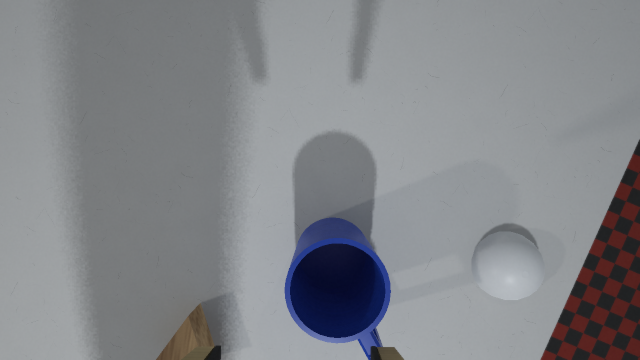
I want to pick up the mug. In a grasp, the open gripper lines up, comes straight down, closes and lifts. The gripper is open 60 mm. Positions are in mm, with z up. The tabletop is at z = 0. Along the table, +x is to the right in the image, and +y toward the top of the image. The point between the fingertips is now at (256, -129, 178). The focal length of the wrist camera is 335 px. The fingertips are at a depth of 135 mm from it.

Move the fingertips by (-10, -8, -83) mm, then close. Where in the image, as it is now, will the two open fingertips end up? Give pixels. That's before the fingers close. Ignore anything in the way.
(244, 295) and (336, 295)

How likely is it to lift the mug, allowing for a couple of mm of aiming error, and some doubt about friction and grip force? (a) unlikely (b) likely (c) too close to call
c
